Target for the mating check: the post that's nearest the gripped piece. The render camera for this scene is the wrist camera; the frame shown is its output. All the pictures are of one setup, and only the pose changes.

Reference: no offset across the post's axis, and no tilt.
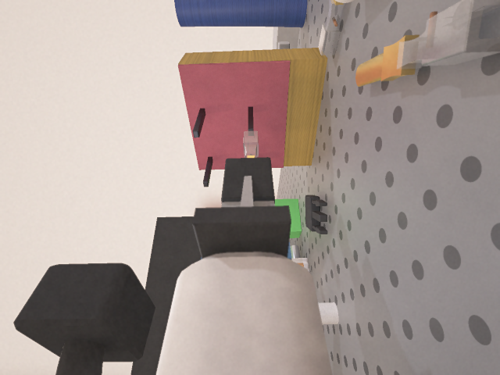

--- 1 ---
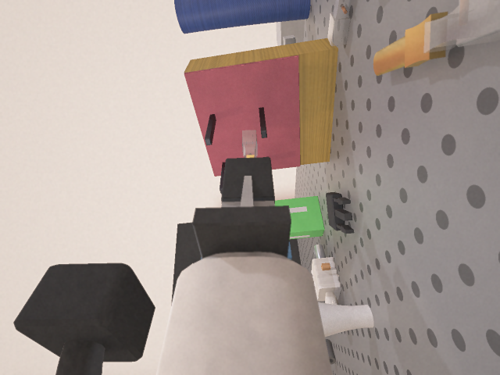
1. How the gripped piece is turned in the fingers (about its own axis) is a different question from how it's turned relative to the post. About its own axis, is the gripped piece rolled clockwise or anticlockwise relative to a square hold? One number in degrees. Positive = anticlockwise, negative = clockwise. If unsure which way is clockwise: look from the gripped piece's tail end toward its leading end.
0
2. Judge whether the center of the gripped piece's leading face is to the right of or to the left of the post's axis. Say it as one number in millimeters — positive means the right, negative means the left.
-10.3
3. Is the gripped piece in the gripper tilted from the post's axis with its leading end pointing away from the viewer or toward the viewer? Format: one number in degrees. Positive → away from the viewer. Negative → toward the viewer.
0
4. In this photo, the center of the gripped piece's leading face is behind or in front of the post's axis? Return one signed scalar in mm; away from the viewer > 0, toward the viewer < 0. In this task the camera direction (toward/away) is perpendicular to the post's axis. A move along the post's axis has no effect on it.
0.8
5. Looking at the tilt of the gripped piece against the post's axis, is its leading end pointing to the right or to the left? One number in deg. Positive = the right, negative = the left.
-1
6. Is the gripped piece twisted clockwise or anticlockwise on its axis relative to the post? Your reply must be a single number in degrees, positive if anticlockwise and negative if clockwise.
-6
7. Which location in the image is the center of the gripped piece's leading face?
(249, 137)

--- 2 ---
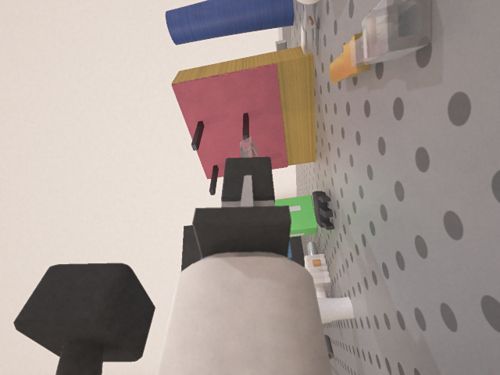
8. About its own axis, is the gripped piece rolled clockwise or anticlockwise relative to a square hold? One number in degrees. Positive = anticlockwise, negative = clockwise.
26
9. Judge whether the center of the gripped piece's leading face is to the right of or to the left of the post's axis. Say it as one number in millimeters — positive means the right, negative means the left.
2.5
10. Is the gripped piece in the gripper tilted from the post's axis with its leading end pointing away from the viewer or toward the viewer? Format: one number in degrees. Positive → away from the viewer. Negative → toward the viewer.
6
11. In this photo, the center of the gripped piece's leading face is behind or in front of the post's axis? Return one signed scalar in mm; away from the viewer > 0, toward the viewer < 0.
-0.4
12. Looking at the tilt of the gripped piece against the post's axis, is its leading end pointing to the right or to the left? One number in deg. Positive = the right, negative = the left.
-1
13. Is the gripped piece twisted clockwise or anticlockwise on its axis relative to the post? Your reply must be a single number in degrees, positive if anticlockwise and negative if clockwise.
17
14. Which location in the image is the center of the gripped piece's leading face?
(249, 145)

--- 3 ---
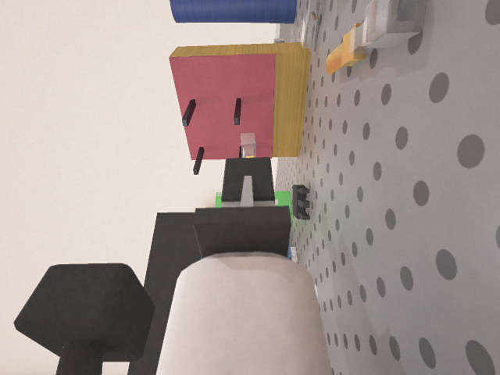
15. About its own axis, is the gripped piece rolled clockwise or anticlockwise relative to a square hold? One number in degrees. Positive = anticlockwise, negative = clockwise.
0
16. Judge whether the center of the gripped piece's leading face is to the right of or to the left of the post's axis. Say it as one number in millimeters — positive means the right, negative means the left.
8.9
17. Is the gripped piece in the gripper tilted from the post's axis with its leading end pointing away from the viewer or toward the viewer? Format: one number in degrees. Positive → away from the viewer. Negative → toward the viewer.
2
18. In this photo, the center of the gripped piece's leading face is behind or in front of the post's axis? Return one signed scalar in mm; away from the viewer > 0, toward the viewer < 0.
2.1
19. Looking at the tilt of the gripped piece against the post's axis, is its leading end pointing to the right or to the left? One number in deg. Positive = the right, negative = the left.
-4
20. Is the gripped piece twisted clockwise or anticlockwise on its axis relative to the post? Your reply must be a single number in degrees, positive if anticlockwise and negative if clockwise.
0
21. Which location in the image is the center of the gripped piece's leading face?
(247, 140)
